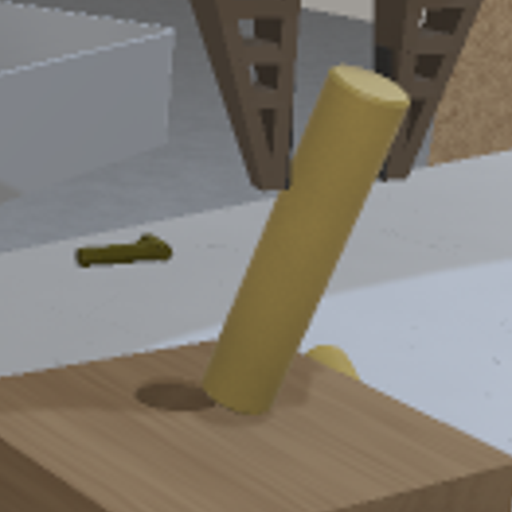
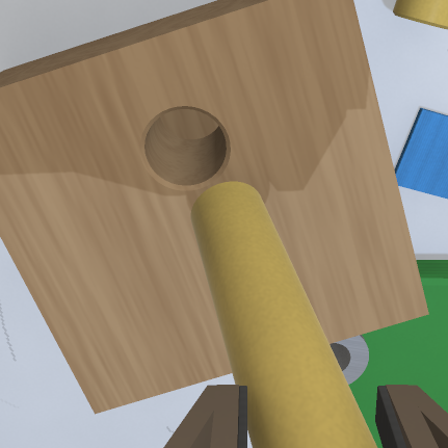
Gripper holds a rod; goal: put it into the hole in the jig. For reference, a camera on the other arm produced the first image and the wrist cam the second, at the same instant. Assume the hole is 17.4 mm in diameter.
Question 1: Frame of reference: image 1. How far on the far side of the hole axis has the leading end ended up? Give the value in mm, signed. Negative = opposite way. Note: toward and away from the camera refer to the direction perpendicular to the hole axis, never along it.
-8.2

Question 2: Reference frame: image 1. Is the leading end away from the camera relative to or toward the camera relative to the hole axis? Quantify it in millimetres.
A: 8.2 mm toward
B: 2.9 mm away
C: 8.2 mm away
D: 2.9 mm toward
A
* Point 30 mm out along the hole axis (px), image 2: (175, 214)
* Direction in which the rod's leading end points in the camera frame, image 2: [-0.26, -0.50, 0.82]
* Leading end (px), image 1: (235, 395)
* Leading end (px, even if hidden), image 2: (226, 209)
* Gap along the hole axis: 4.1 mm
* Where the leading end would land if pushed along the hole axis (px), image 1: (233, 414)

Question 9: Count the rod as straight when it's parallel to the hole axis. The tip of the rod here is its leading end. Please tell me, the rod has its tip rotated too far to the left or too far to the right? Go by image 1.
Too far to the left.

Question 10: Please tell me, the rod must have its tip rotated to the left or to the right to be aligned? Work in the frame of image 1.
To the right.
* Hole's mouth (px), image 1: (175, 394)
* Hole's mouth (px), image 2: (185, 149)

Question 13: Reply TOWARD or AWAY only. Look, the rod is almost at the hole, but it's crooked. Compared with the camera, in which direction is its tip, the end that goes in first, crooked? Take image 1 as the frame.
AWAY
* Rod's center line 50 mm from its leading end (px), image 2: (308, 434)
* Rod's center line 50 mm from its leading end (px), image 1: (333, 170)
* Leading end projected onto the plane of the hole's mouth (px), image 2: (226, 201)
